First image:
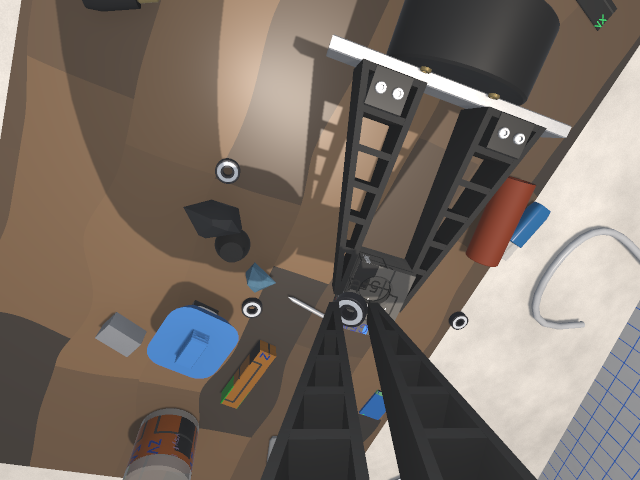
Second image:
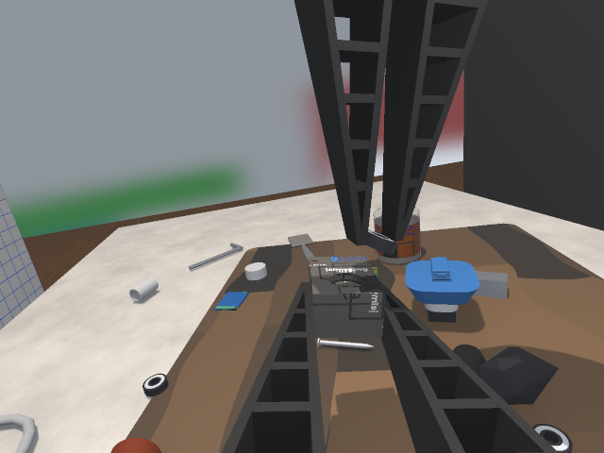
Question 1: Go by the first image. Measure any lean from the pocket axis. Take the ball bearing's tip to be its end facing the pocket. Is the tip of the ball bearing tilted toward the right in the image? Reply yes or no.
yes
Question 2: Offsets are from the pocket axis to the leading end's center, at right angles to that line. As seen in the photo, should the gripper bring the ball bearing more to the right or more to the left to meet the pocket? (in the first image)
It should bring it more to the right.
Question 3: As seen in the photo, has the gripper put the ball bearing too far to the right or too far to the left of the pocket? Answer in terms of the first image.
It has put it too far to the left.
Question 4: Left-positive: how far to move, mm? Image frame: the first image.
-13.3 mm
